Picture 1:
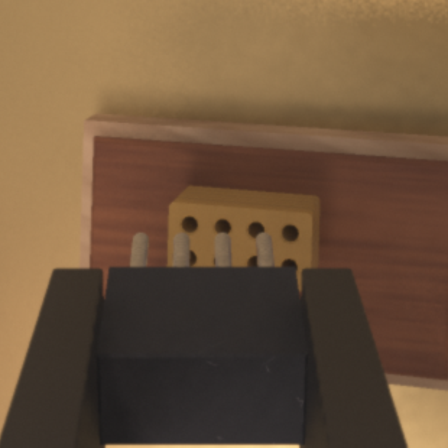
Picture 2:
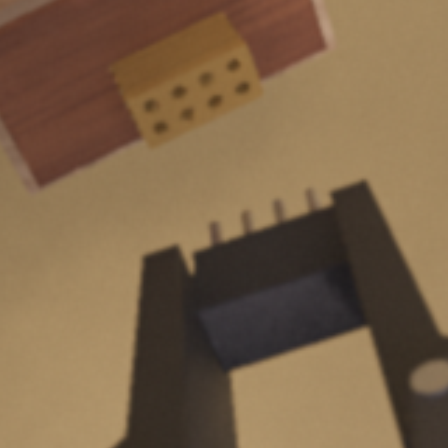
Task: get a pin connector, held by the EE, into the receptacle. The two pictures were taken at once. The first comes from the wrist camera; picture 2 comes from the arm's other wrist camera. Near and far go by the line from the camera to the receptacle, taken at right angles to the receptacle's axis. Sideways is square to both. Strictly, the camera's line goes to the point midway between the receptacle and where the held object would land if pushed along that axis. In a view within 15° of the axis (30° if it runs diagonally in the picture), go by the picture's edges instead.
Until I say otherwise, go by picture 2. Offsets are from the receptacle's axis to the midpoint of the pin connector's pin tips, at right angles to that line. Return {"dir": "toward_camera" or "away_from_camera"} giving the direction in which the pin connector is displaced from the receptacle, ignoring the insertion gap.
{"dir": "away_from_camera"}
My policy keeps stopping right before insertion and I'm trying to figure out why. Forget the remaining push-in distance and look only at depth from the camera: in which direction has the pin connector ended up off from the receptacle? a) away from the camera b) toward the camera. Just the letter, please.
a
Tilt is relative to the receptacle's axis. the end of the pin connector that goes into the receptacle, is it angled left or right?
right
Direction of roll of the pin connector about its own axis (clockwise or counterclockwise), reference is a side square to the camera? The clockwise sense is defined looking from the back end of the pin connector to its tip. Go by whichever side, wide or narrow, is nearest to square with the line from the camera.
Counterclockwise
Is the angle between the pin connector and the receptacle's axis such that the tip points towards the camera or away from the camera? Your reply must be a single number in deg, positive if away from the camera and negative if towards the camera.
18
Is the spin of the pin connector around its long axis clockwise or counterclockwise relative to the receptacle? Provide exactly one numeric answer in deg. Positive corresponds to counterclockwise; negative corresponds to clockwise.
0
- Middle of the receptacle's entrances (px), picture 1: (238, 246)
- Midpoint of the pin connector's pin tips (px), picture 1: (202, 257)
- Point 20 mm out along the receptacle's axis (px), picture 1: (212, 288)
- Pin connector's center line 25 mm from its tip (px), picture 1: (202, 394)
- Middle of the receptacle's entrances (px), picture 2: (197, 97)
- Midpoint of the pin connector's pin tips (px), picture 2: (268, 223)
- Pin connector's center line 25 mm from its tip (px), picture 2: (285, 314)
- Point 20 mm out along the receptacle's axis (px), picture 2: (240, 167)
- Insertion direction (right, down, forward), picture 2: [-0.29, -0.60, 0.74]
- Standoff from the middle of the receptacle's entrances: 27 mm
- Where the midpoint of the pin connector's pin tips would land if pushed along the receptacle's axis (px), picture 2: (207, 124)
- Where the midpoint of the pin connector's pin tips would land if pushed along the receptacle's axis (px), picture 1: (240, 205)
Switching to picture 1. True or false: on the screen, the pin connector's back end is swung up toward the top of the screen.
False
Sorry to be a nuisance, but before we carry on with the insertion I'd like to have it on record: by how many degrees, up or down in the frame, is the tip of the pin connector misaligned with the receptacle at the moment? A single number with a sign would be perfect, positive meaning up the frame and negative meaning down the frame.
+16°
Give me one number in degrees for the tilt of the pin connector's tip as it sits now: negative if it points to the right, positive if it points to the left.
+11°
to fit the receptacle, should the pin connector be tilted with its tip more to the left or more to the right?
right
